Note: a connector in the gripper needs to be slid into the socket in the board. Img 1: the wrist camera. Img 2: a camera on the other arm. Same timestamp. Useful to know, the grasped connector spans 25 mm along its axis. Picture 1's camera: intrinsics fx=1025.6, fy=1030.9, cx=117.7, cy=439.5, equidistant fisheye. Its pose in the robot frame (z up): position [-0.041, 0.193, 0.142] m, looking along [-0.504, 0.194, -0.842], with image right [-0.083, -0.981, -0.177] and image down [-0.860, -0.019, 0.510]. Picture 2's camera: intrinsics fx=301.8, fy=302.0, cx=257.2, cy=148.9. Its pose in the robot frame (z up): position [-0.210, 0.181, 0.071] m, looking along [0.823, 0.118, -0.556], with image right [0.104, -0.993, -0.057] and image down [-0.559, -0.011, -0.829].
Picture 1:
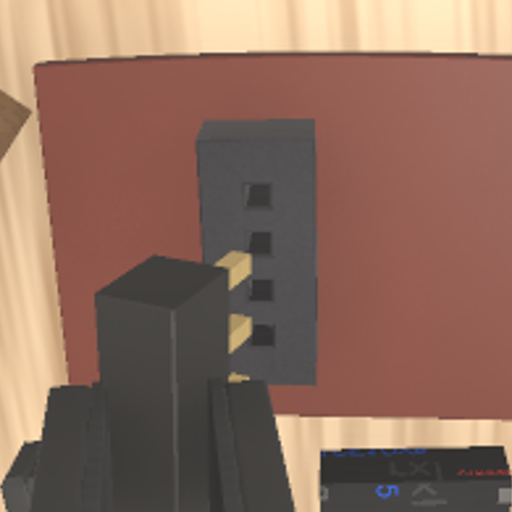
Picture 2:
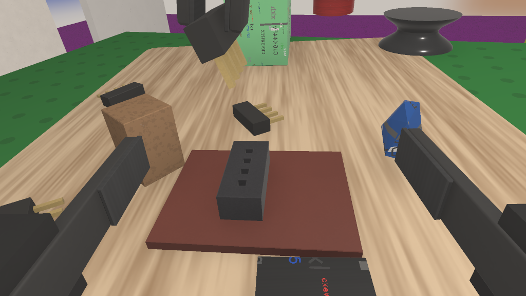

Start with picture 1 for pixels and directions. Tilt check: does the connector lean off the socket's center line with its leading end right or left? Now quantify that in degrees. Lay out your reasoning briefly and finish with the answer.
Leading end at (240, 354)
20 mm back along its center line: (160, 429)
If it were straight, that would be at (226, 438)
The difference has a component of 67.2 px left
At about 9.43 px/mm, that's 67.2 / 9.43 = 7.1 mm
Its back end leans asin(7.1 / 20) = 21° that way, so its leading end points right
Answer: Right, 21°
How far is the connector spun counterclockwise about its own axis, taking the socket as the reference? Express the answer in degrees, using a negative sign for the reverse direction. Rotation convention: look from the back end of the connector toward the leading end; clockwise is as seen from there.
-2
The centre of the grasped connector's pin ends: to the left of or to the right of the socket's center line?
Left
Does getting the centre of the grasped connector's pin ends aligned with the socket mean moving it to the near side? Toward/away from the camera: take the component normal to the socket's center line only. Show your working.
Picture 1: leading end at (240, 354), socket at (259, 268)
Picture 2: leading end at (239, 75), socket at (245, 165)
Let g be the gap along the axis, d the offset away from picture 1's camera, and s the offset to the right in picture 1
s ≈ -0.7 mm
In picture 1 it looks 10.7 mm out along the axis: 0.37 g + 0.93 d + 0.01 s = 10.7
In picture 2 it looks 35.8 mm out along the axis: 0.8 g - 0.56 d - 0.21 s = 35.8
Solving: g = 41.2 mm, d = -4.9 mm
Answer: No
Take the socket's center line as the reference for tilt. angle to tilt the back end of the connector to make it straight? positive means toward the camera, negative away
+3°
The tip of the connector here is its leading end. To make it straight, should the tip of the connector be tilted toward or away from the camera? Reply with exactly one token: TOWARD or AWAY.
AWAY
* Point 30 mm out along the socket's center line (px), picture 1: (247, 350)
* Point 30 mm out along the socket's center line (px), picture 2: (239, 105)
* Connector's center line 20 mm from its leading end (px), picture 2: (215, 25)
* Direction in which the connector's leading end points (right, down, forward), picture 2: [0.41, 0.78, 0.47]
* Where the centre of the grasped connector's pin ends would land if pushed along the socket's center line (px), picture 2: (247, 159)
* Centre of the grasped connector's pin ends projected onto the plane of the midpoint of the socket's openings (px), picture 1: (259, 240)
